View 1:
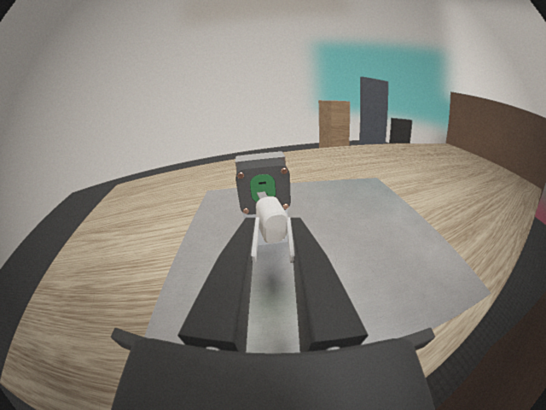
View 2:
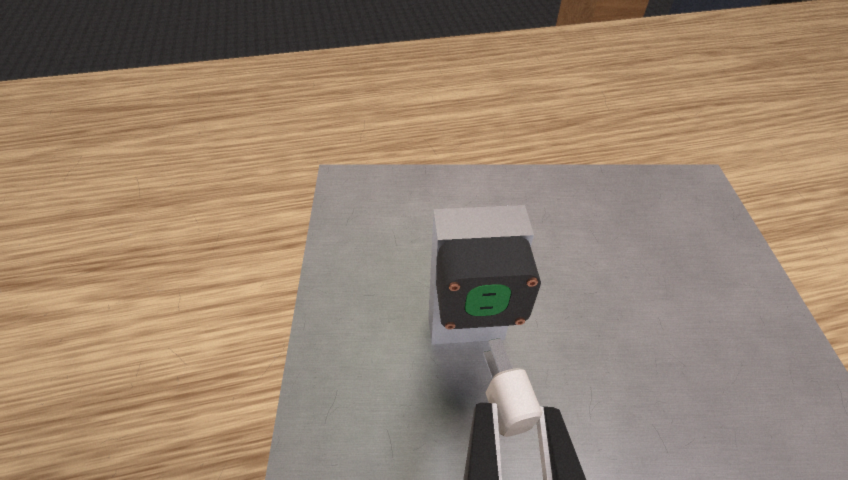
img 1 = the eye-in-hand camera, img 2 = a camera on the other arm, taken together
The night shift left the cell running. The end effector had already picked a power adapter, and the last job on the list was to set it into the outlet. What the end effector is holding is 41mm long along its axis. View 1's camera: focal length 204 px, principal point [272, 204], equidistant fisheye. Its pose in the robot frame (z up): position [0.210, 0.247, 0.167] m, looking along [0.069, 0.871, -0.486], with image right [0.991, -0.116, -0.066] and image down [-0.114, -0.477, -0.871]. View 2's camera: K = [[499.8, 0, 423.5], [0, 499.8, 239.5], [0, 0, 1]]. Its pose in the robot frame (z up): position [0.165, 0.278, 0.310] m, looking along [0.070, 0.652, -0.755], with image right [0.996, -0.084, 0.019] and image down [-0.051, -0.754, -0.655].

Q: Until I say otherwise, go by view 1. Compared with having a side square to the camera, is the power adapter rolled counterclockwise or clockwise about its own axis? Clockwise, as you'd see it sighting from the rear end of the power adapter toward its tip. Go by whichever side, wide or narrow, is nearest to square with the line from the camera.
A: Clockwise
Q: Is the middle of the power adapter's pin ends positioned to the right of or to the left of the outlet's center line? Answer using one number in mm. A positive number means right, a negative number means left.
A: -3.2
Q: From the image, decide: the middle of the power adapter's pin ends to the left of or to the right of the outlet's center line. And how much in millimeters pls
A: 3.2 mm left
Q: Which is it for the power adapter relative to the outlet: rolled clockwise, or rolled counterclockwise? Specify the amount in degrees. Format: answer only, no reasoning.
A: 4° clockwise
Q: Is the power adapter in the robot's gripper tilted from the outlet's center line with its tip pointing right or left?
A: Left
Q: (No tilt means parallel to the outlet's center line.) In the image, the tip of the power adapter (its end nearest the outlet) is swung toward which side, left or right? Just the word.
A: left
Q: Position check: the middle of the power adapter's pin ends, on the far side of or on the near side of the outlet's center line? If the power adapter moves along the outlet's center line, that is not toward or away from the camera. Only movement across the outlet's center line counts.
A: Near side
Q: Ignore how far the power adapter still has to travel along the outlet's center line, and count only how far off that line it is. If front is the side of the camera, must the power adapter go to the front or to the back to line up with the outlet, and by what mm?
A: To the back, 3.8 mm.
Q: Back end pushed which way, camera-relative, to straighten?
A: Toward the camera.
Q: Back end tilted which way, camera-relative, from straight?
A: Away from the camera.
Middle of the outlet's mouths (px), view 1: [263, 189]
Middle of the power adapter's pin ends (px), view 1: [261, 199]
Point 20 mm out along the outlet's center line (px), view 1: [264, 198]
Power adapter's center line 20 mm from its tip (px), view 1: [267, 212]
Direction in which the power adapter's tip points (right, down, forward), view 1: [-0.29, -0.51, 0.81]
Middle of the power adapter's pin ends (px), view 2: [491, 345]
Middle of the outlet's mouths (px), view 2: [487, 301]
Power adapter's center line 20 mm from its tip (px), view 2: [505, 383]
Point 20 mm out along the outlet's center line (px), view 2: [494, 334]
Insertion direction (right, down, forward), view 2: [-0.08, -0.75, 0.65]
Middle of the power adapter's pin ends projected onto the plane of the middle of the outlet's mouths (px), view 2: [482, 297]
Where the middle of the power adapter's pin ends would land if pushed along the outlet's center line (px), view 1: [259, 186]
